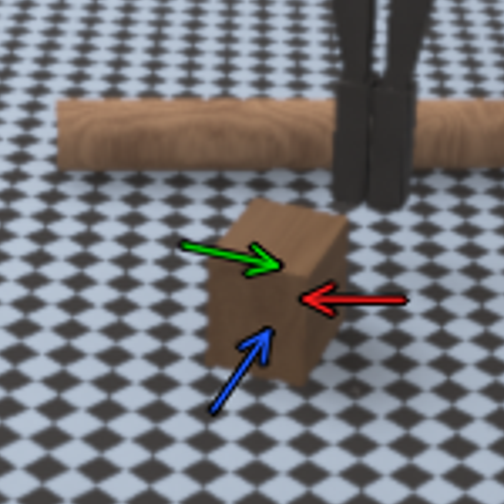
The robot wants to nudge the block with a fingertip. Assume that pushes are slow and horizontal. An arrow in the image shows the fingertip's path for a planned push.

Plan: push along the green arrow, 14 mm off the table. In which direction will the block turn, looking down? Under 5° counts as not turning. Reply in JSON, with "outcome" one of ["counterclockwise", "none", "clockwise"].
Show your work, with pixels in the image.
The push goes from [183, 245] to [276, 265].
In the image, it goes mostly right.
The center of mass is at [278, 290]. Projected to the push's height, it's at [277, 296].
The push's line passes above the center of mass.
Pushing right, above the center of mass, turns it clockwise.
Answer: {"outcome": "clockwise"}
